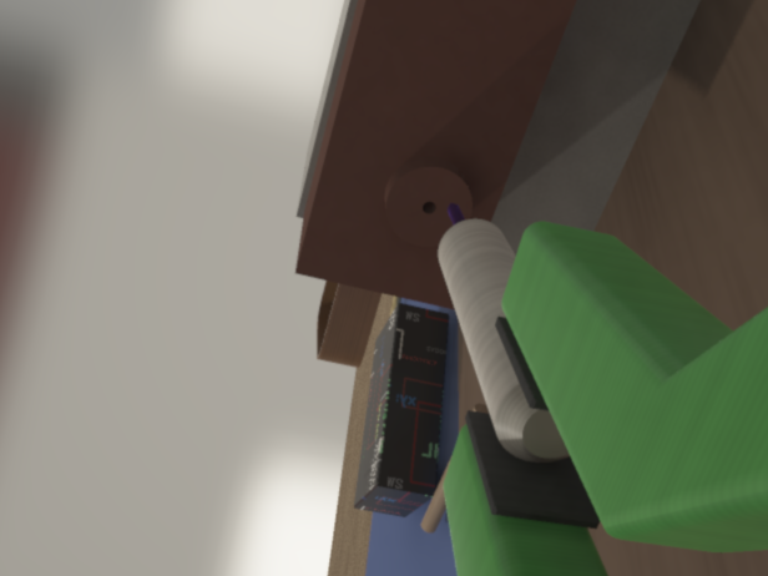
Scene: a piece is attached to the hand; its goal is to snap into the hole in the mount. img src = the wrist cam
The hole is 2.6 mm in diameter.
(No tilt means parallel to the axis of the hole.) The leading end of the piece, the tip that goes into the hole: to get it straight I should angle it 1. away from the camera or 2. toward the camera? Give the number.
2
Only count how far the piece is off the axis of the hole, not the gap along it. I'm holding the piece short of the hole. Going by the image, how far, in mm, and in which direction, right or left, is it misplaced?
4 mm, right
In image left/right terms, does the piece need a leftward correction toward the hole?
Yes
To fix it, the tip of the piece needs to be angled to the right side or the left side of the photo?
It needs to be angled to the right side.
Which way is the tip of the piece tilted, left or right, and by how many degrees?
Left, 3 degrees
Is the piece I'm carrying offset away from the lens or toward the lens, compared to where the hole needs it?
It's offset toward the lens.
